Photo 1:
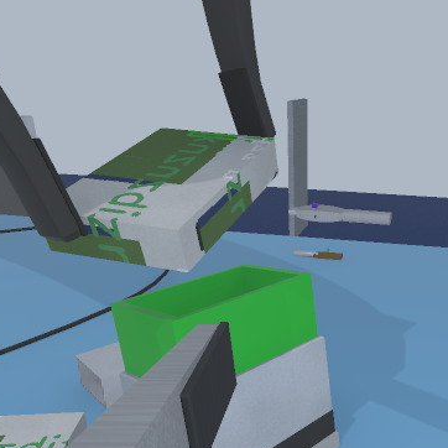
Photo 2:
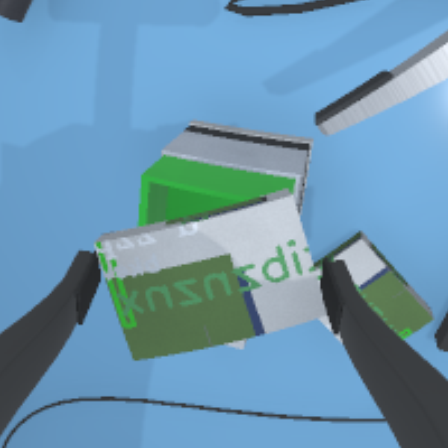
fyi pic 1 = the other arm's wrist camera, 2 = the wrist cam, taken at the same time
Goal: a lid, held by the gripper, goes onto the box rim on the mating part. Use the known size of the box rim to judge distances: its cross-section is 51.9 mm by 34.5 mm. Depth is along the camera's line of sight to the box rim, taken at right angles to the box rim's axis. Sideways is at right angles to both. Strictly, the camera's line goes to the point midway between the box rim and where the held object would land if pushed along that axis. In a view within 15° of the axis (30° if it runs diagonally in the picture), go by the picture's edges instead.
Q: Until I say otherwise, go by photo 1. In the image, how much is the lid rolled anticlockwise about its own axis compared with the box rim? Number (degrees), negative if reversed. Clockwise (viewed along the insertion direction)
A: +24

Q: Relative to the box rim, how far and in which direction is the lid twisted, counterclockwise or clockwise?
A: It's twisted 24° counterclockwise.

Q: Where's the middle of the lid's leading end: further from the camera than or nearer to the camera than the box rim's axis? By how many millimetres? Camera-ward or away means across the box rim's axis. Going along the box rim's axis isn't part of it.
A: 6.3 mm nearer

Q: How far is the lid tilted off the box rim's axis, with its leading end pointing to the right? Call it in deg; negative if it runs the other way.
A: +3

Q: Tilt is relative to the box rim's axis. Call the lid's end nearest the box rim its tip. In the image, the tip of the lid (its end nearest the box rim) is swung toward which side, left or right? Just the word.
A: right

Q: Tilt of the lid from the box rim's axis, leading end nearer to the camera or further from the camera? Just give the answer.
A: further

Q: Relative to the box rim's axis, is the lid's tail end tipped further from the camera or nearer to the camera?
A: nearer

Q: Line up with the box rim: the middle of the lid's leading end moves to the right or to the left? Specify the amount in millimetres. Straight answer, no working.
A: 6.8 mm right

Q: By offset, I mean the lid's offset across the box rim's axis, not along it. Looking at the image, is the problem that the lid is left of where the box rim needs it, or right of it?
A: It's left of it.

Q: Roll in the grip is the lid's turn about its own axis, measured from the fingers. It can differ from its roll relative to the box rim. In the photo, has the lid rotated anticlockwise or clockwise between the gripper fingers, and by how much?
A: It has rotated 18° anticlockwise between the fingers.

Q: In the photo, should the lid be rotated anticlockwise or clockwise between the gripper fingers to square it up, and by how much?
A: It should be rotated 18° clockwise between the fingers.
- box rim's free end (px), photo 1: (215,287)
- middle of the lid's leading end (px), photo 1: (177,208)
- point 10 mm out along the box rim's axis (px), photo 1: (209,257)
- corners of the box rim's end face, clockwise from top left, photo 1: (110,303), (245,263), (310,273), (171,321)
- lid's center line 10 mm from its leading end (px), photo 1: (169,176)
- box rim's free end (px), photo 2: (207,232)
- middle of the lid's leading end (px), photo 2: (212,272)
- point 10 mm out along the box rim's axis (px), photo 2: (198,245)
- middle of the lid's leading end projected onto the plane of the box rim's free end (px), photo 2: (233,233)
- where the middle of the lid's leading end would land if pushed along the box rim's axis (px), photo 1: (193,296)

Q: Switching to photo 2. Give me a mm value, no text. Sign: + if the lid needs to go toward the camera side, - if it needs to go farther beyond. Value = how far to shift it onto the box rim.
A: -4.6

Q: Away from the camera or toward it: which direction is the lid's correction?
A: Away from the camera.

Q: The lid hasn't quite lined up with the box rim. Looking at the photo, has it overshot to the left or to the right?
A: It has overshot to the right.

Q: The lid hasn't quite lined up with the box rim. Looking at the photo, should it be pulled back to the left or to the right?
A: It should be pulled back to the left.
